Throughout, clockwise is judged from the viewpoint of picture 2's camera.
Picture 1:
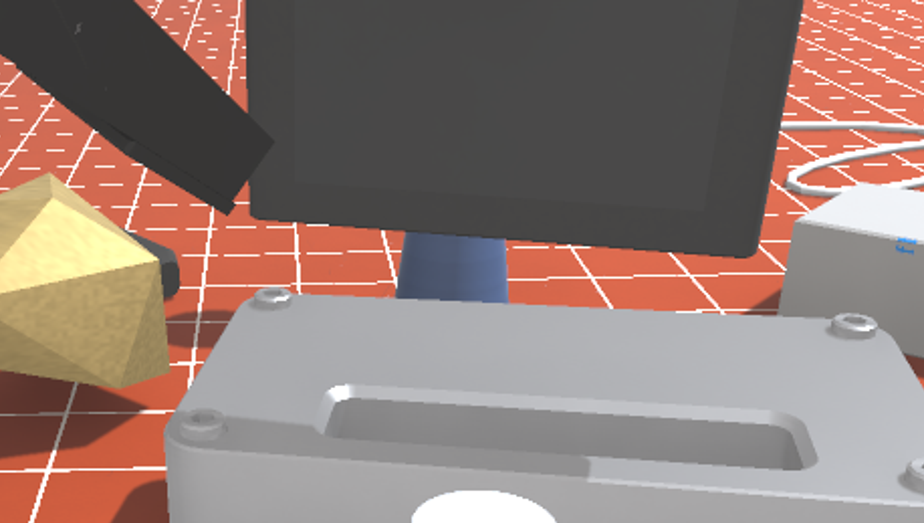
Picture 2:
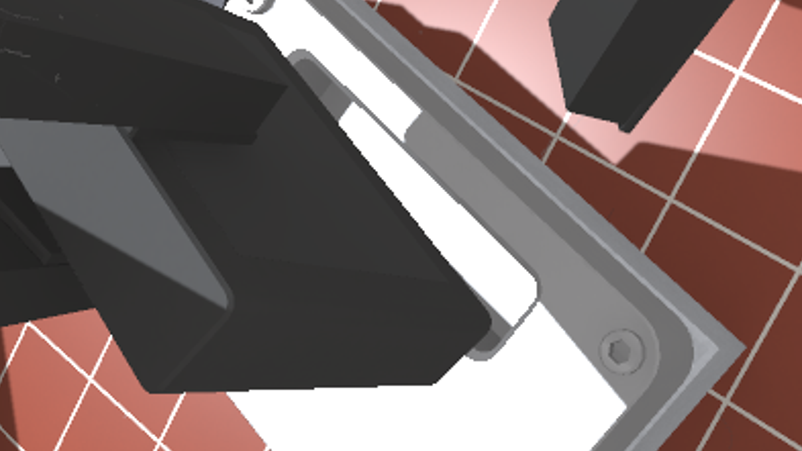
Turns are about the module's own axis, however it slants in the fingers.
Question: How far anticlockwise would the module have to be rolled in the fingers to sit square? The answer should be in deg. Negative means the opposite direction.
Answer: 5
